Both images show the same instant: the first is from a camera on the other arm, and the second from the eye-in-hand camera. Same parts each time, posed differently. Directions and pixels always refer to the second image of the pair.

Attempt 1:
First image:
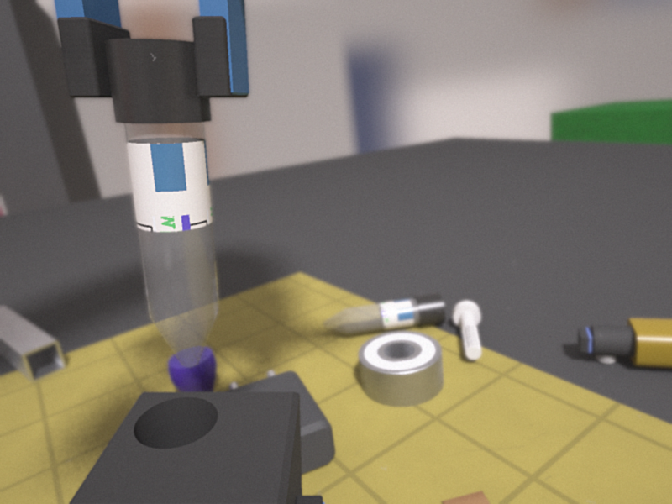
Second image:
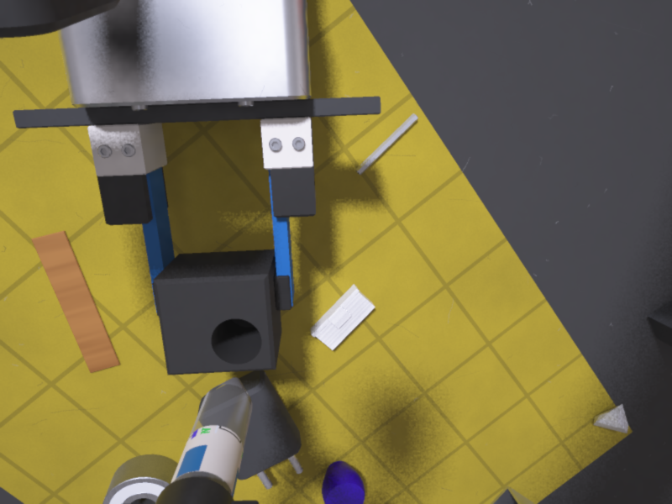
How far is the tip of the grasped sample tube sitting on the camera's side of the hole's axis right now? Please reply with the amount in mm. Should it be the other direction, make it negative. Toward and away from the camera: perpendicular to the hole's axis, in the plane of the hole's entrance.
-11
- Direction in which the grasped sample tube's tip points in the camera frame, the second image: [-0.04, -0.27, 0.96]

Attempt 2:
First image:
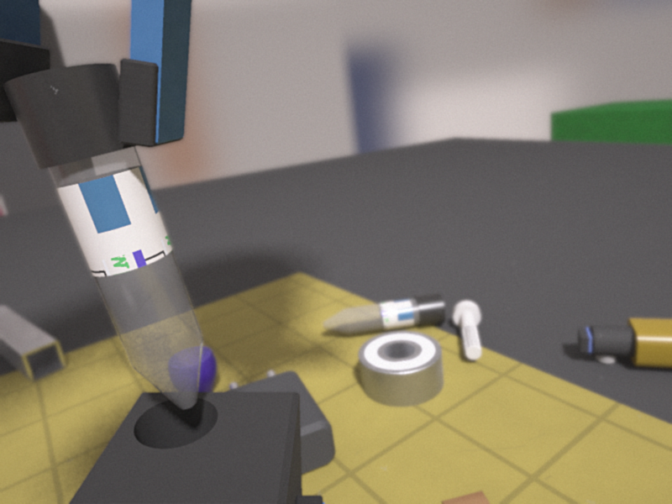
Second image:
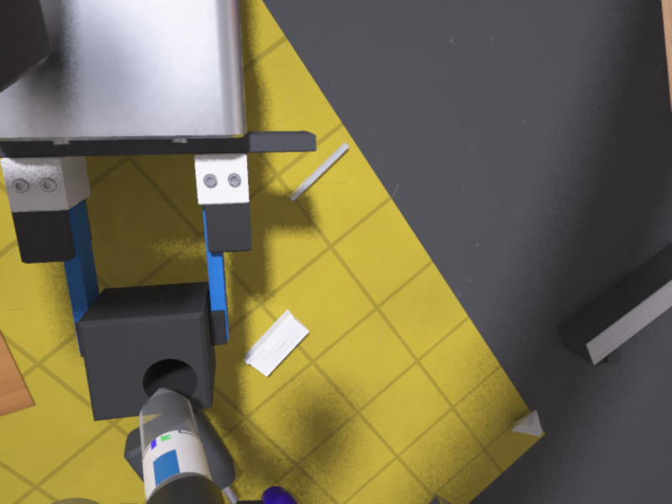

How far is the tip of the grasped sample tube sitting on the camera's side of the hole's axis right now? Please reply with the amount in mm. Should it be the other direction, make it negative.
-3
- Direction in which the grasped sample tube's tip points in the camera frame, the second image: [-0.41, -0.24, 0.88]
